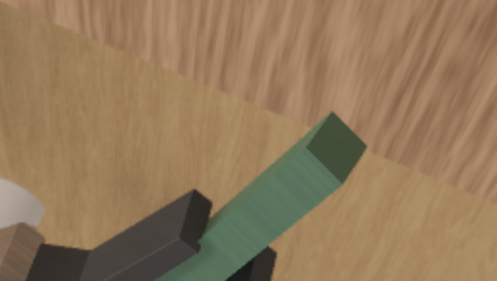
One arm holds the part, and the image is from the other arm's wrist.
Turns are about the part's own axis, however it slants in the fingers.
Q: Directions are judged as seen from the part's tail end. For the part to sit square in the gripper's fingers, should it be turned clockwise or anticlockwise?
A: clockwise
